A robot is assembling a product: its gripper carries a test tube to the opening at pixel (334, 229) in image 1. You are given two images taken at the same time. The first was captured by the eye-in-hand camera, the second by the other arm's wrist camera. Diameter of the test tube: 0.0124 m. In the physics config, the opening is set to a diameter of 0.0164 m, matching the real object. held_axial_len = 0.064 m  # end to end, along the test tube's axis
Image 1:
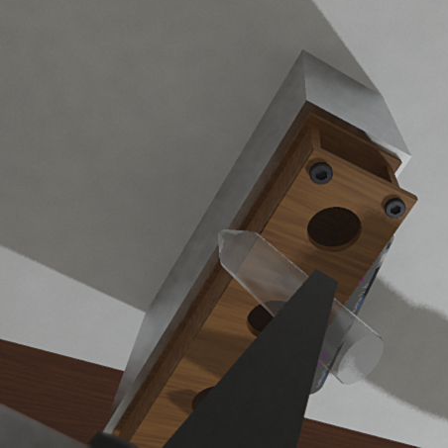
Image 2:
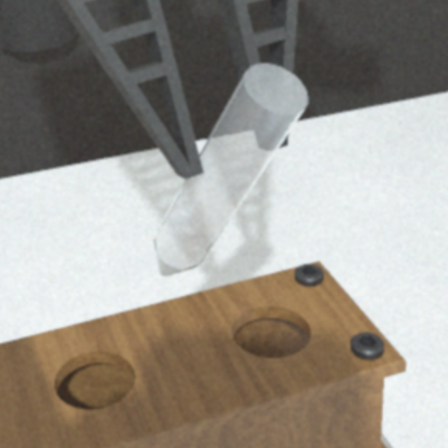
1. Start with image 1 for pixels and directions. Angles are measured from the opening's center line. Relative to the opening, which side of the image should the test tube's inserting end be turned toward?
Right

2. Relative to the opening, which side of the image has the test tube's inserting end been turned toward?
Left

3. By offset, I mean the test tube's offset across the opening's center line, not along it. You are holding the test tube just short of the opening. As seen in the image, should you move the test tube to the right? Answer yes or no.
Yes

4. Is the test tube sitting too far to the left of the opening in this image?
Yes
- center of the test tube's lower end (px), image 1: (223, 234)
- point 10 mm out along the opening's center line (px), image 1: (337, 247)
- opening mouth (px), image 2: (271, 331)
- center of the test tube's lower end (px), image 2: (164, 271)
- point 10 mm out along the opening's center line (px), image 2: (270, 292)
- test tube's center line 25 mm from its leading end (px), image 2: (201, 211)
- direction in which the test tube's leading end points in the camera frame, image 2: [-0.28, 0.64, 0.72]
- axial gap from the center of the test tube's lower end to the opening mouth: 0.9 mm
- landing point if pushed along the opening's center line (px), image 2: (164, 274)
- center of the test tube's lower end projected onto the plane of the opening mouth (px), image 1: (223, 232)
